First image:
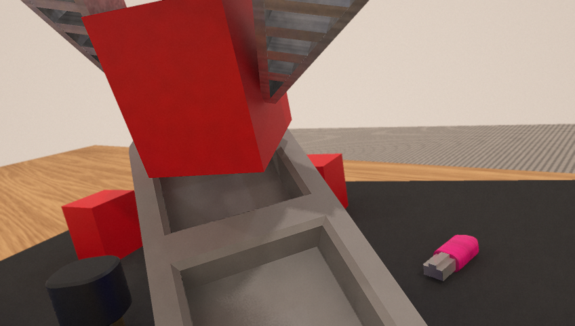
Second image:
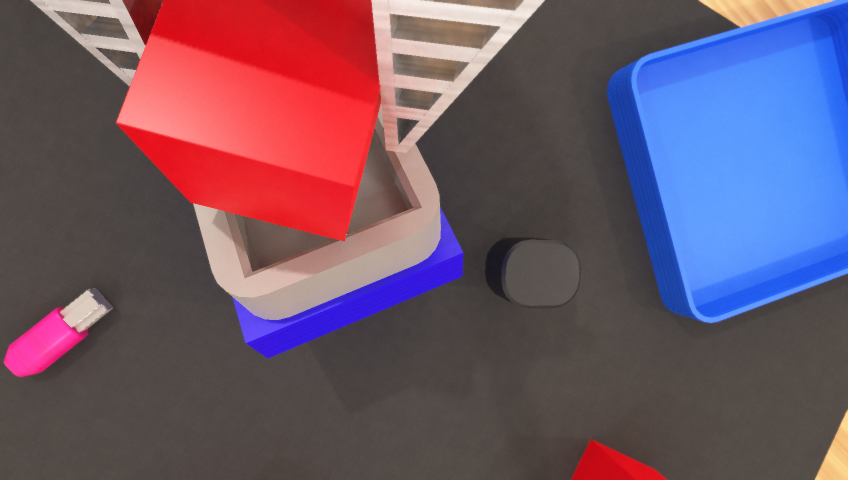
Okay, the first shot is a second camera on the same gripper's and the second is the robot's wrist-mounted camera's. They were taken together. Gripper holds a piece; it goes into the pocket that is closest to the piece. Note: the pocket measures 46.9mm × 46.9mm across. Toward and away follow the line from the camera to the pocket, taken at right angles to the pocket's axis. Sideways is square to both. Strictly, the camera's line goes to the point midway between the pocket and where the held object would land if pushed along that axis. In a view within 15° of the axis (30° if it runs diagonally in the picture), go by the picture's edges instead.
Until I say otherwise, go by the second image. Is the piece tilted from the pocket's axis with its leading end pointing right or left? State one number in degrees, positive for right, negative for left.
-6
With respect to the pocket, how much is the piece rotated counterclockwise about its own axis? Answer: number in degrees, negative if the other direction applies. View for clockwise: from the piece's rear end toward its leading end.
-35
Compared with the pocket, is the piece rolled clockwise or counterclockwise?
Clockwise
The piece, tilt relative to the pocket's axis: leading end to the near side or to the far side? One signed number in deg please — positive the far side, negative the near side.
18
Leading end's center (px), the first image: [226, 146]
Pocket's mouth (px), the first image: [222, 165]
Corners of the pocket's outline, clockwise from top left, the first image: [150, 142], [259, 120], [304, 191], [169, 229]
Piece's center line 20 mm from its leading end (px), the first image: [211, 93]
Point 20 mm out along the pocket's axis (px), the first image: [218, 122]
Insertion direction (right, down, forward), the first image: [-0.05, 0.75, 0.66]
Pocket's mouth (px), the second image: [306, 169]
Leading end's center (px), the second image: [290, 152]
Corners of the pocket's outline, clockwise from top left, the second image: [209, 137], [354, 84], [412, 204], [249, 269]
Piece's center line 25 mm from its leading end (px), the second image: [282, 113]
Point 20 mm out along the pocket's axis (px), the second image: [286, 126]
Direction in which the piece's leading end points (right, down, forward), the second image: [-0.18, 0.19, 0.96]
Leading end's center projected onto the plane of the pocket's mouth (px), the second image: [299, 170]
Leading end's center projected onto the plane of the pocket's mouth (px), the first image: [228, 165]
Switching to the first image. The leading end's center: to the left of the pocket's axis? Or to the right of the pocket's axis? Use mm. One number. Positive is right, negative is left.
2.2
